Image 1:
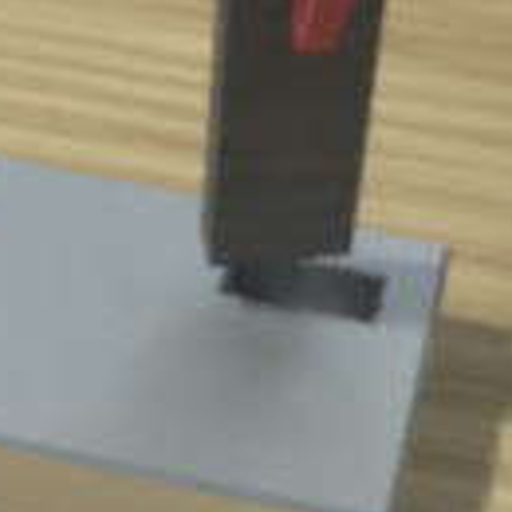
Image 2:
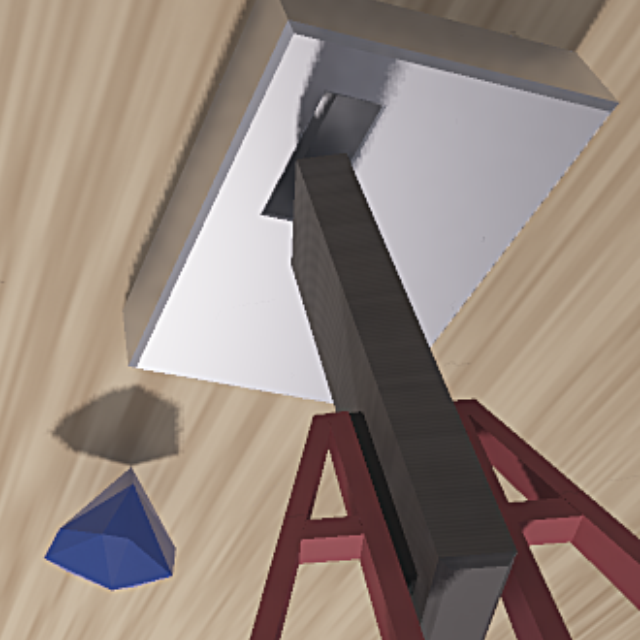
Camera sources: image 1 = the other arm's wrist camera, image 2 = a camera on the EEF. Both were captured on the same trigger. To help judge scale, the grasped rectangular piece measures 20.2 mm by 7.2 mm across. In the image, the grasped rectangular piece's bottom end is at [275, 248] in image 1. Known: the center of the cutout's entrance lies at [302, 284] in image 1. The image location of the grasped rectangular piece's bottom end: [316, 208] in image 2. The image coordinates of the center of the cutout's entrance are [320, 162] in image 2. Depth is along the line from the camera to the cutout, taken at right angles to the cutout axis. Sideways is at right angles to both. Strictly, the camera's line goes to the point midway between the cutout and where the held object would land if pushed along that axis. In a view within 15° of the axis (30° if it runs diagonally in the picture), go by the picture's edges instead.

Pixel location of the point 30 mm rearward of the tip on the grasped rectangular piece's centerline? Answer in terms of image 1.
[291, 86]
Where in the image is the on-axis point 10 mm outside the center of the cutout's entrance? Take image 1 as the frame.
[308, 234]
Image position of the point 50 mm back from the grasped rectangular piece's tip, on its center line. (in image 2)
[405, 456]
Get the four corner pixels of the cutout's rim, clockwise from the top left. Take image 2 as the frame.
[325, 93], [383, 106], [315, 224], [263, 213]
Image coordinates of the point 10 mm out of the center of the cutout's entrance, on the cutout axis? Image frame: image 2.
[334, 199]
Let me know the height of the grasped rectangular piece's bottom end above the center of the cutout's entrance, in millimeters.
6.0 mm
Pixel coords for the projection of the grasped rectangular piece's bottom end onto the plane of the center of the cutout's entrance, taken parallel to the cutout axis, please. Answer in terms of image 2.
[308, 186]
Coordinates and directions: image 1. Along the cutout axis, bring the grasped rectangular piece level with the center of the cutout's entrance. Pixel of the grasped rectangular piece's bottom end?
[272, 278]
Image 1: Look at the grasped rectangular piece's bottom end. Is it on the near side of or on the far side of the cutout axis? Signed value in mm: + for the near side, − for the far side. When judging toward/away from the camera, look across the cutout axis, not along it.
-0.5
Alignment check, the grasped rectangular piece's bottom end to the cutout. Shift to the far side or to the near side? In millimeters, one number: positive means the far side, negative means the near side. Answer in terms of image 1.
-0.5
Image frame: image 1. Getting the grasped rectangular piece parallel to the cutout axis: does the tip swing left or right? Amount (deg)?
0 degrees
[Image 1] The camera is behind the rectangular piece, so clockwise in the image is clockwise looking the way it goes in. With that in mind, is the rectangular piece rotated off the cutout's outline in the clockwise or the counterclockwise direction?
It's rotated off in the counterclockwise direction.
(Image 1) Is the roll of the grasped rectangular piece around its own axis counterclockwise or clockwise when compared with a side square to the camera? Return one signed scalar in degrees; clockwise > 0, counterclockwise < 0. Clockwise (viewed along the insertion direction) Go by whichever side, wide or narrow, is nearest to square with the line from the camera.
-15
